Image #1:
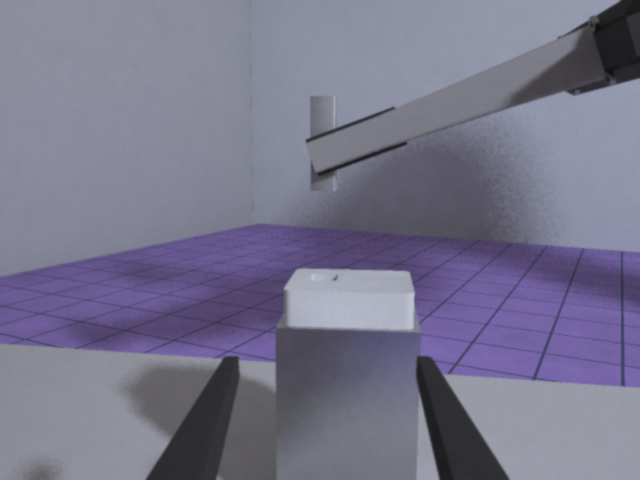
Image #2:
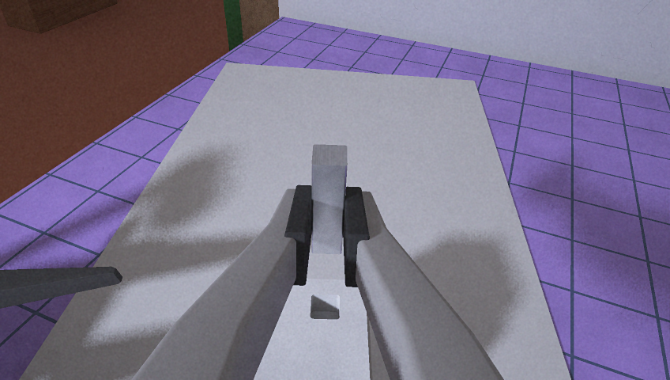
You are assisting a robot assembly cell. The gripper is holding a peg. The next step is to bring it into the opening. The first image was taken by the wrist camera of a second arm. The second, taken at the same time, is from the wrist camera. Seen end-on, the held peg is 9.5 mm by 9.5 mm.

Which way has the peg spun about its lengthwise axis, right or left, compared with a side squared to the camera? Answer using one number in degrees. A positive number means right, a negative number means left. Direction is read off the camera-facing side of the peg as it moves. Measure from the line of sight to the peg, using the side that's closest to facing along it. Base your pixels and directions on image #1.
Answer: -5
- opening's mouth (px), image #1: (323, 277)
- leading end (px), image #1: (323, 190)
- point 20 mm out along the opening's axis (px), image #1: (324, 226)
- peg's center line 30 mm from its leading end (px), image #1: (324, 109)
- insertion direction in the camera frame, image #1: [-0.01, 0.99, 0.15]
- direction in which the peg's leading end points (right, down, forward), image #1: [0.00, 0.99, 0.15]
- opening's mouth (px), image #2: (325, 306)
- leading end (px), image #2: (327, 242)
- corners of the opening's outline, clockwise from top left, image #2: (311, 294), (339, 294), (339, 319), (309, 318)
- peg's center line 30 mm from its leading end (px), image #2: (329, 168)
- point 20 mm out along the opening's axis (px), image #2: (326, 271)
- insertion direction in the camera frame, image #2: [-0.03, 0.76, 0.64]
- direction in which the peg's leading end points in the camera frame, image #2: [-0.03, 0.76, 0.64]
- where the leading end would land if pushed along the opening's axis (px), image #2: (324, 306)
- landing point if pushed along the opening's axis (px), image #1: (323, 277)

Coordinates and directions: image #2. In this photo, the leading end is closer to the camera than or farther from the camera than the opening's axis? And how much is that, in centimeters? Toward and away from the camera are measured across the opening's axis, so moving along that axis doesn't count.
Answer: farther, 0.01 cm
